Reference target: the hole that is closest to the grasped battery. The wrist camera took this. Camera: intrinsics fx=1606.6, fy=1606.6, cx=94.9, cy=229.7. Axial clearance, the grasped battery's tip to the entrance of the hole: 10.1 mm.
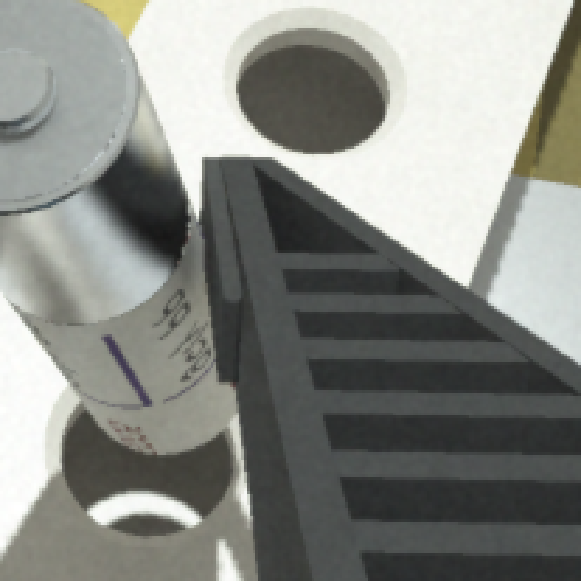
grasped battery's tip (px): [166, 372]
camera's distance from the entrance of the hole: 14.4 cm
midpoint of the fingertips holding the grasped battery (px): [91, 191]
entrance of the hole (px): [148, 446]

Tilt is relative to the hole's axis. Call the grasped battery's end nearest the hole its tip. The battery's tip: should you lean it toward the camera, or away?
toward
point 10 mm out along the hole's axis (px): [153, 400]
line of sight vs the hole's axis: 22°

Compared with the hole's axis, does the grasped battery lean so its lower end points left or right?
right

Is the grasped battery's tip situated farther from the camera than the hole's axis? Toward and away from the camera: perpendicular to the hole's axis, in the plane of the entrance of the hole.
yes

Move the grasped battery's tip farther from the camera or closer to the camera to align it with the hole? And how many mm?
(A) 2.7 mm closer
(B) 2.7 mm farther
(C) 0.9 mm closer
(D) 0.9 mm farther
A
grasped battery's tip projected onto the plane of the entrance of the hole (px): [160, 419]
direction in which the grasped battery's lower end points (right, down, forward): [0.21, 0.39, 0.90]
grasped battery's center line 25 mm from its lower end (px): [105, 262]
